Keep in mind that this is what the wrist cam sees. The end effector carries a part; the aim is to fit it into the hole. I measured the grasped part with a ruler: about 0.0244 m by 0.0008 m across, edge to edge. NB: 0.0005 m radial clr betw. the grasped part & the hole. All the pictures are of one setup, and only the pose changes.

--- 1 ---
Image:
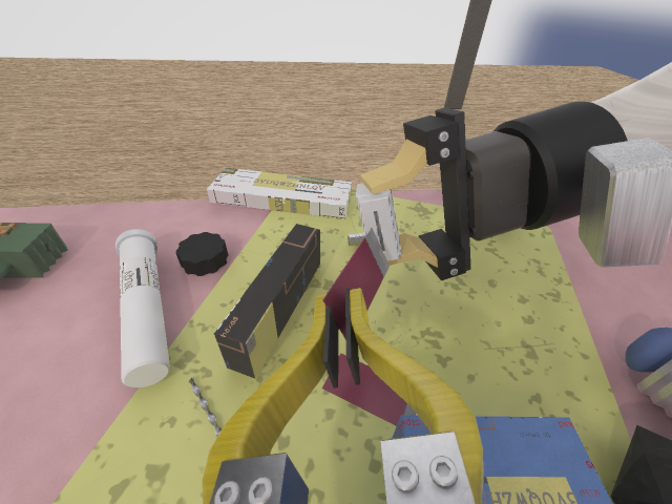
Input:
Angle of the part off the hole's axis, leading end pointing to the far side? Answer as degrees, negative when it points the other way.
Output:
-2

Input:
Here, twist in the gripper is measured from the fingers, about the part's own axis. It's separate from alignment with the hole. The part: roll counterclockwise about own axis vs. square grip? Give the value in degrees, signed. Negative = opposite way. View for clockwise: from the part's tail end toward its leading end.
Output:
13

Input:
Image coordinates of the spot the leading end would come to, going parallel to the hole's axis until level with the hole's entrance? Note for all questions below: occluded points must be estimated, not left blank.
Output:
x=380, y=238

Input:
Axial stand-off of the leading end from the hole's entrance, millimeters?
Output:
9.4 mm

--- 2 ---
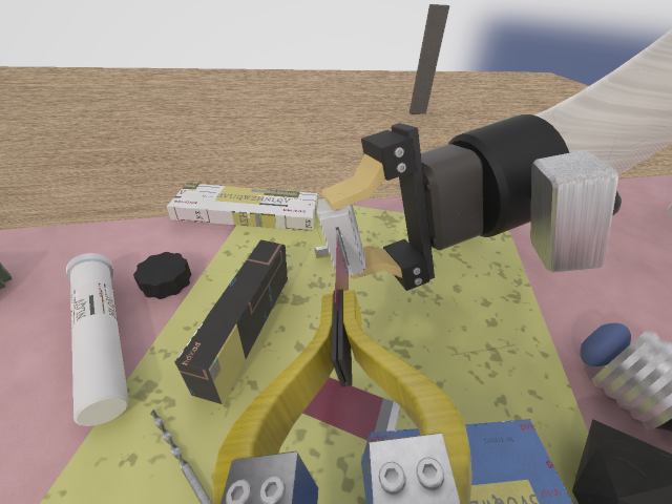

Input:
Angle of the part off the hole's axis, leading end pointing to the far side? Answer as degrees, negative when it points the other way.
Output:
0

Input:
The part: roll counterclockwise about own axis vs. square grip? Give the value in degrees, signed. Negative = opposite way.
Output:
0

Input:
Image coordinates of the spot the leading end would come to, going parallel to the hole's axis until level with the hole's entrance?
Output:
x=342, y=247

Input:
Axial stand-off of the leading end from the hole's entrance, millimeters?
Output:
1.8 mm

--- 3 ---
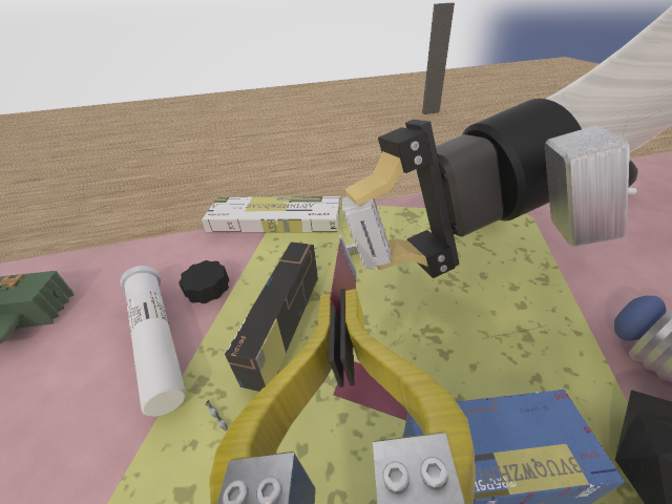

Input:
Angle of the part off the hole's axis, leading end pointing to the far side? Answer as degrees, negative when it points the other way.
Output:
3

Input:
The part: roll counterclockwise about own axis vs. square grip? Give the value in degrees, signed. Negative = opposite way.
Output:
7

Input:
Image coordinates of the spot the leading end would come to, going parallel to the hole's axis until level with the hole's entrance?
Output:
x=348, y=240

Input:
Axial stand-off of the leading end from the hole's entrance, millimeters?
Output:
14.7 mm

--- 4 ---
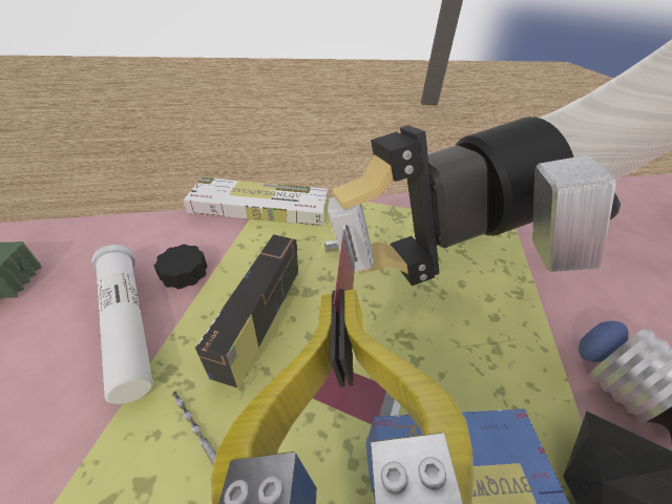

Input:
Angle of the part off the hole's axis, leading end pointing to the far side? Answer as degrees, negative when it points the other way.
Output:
-2

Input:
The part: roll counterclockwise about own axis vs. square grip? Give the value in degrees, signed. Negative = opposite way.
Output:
0

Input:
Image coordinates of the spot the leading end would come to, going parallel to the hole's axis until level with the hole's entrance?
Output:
x=349, y=233

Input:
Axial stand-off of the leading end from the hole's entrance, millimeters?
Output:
11.1 mm

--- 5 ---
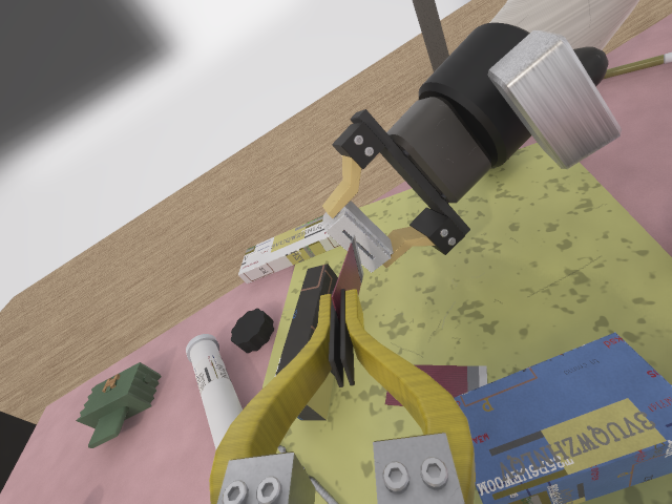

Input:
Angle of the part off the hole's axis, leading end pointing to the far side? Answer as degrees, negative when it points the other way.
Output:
4

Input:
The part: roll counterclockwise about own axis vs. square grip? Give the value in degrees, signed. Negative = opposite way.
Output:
0

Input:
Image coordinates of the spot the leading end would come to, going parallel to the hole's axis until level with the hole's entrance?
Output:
x=358, y=245

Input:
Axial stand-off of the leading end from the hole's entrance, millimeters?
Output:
10.7 mm

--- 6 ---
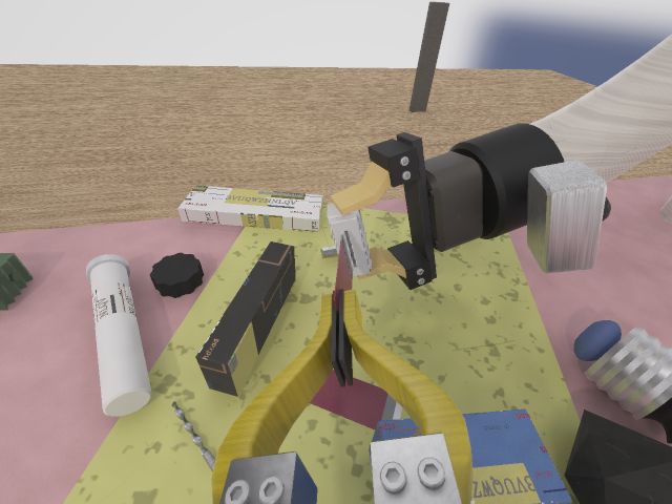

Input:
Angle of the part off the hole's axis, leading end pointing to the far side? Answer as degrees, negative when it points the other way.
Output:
2

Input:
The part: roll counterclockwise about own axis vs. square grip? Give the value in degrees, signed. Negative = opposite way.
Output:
0

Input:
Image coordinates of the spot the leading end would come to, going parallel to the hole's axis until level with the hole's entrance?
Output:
x=347, y=240

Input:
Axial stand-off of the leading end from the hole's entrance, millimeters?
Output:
11.0 mm

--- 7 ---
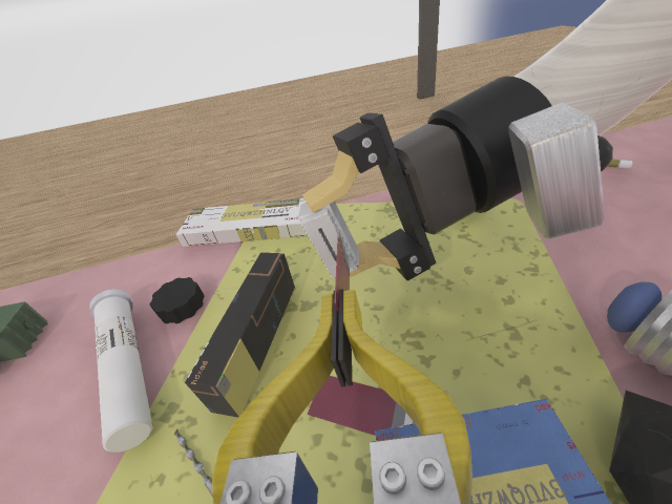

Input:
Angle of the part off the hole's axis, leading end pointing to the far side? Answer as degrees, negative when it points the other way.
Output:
-2

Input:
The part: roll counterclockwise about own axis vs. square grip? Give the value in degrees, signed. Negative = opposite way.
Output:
0

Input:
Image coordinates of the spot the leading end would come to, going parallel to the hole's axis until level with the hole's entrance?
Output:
x=343, y=246

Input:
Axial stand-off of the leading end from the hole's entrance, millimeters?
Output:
0.5 mm
